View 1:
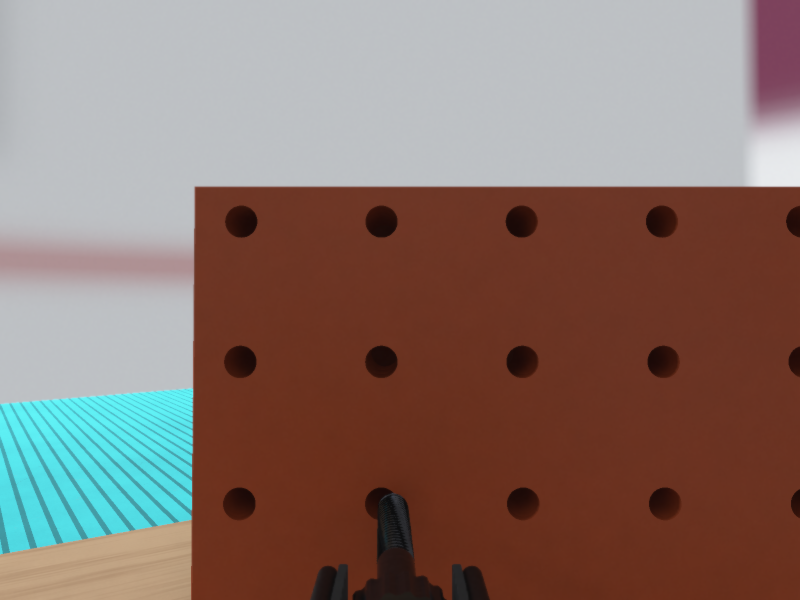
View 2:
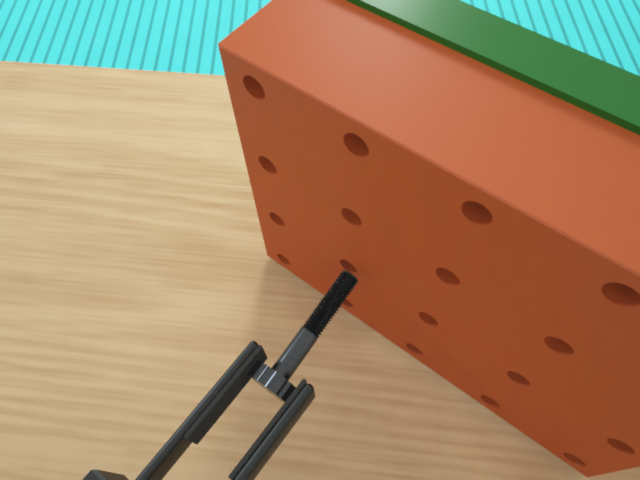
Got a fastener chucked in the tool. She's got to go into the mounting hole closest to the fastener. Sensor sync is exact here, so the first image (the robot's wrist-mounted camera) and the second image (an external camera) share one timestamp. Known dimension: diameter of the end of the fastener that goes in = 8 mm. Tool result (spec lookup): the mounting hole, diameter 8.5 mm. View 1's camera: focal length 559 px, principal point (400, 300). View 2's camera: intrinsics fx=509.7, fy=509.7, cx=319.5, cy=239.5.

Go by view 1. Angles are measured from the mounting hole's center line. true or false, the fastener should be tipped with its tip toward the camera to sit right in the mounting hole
false
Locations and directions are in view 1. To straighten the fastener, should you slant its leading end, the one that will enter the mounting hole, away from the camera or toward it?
away
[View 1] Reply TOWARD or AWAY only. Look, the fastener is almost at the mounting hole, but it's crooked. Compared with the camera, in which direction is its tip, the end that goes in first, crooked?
TOWARD
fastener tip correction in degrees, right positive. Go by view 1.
2
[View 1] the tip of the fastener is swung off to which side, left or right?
left
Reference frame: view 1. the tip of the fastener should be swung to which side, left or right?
right
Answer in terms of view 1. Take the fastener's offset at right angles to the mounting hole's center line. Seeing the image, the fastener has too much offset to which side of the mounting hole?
The right
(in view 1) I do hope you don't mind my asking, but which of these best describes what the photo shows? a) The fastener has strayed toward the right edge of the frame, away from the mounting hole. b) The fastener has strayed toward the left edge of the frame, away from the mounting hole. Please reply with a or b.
a
